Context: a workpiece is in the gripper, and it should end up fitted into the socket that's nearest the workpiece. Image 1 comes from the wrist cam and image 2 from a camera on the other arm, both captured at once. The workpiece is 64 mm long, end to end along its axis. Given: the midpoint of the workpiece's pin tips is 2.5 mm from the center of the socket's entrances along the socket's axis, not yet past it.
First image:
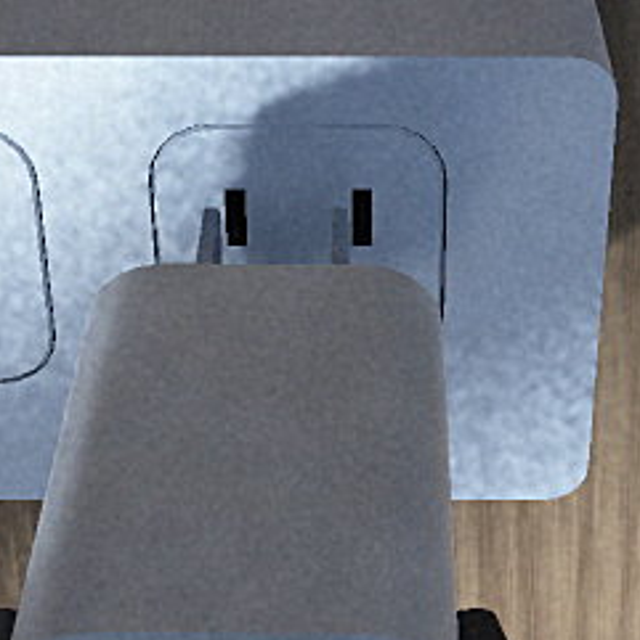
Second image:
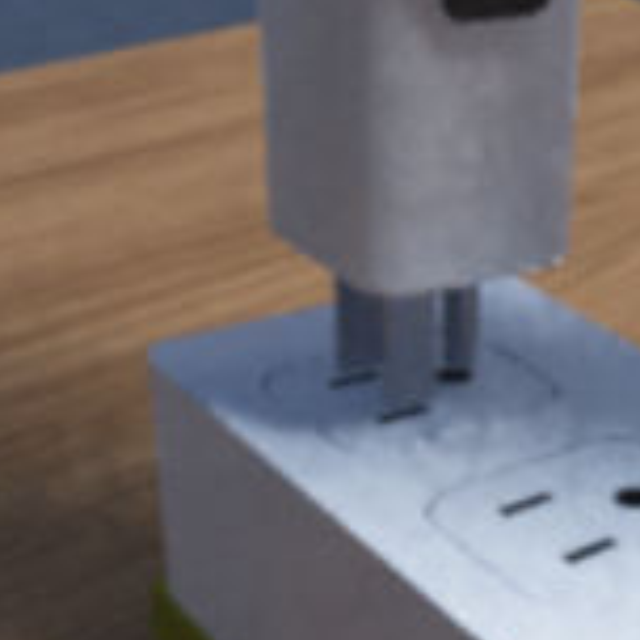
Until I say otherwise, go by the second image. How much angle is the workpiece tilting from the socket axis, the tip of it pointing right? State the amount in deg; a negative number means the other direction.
-1
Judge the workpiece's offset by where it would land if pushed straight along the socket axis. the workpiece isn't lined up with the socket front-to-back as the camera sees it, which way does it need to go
back, away from the camera
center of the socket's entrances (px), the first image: (300, 259)
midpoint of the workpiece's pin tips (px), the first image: (278, 273)
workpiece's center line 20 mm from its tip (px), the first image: (268, 400)
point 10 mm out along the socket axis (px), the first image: (296, 316)
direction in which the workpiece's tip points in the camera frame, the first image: [0.00, -0.53, 0.85]
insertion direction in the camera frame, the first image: [0.00, -0.51, 0.86]
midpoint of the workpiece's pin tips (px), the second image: (421, 375)
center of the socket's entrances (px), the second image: (413, 386)
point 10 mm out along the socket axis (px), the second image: (411, 318)
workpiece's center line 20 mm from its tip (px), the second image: (421, 233)
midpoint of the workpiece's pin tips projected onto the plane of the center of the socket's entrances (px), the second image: (421, 392)
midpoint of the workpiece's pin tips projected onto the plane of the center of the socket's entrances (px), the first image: (280, 259)
